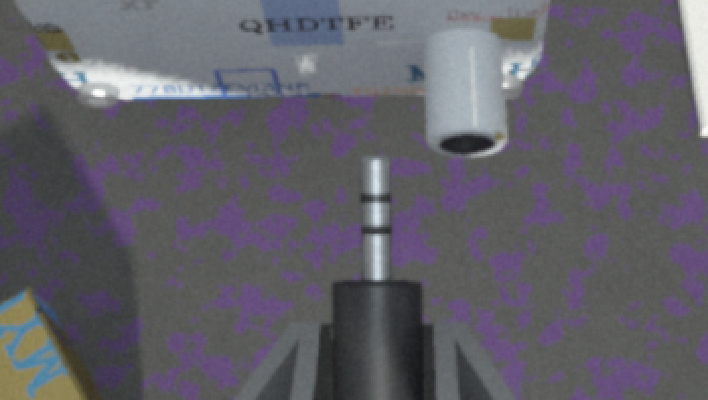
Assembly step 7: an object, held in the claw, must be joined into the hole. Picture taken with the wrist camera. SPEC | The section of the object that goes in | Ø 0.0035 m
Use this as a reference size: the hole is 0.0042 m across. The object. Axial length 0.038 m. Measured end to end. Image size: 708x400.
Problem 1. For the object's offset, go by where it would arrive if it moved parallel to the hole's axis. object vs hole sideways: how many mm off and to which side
10.8 mm, left
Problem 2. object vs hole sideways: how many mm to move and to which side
10.8 mm, right
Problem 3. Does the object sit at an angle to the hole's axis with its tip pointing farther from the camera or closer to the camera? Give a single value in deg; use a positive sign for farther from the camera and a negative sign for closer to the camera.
-20
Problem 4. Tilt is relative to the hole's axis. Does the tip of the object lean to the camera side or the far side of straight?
It leans to the camera side, by 20°.
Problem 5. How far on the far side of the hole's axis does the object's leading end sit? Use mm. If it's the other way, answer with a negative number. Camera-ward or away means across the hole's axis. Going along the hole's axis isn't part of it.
-17.0
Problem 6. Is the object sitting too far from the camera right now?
No
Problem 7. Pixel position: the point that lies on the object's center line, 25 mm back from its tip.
[378, 385]
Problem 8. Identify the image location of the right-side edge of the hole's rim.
[483, 144]
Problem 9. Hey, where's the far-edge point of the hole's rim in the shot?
[466, 149]
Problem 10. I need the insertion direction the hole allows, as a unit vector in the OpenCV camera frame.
[0.03, -0.89, 0.46]
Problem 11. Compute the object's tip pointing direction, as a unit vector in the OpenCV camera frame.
[0.00, -0.99, 0.14]
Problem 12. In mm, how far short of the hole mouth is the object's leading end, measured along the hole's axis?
7.4 mm
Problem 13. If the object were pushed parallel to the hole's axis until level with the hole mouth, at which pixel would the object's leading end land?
[374, 94]
